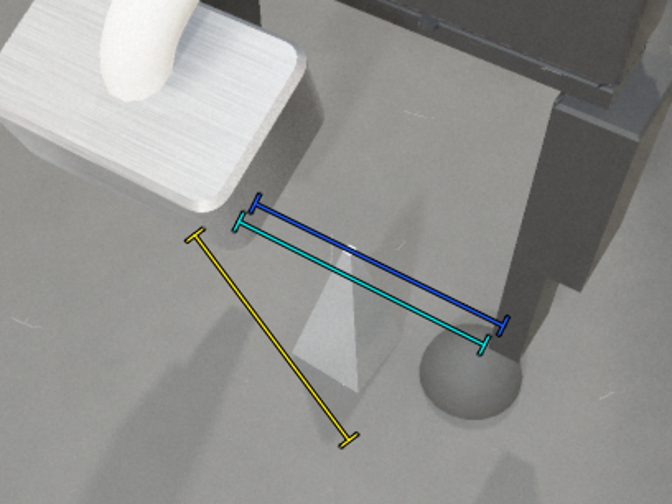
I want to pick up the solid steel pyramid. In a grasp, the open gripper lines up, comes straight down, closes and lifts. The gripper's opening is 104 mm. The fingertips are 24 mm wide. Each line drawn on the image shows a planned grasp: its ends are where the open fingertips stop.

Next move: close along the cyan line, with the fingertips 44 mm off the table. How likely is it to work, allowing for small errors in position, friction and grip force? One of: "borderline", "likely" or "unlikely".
likely
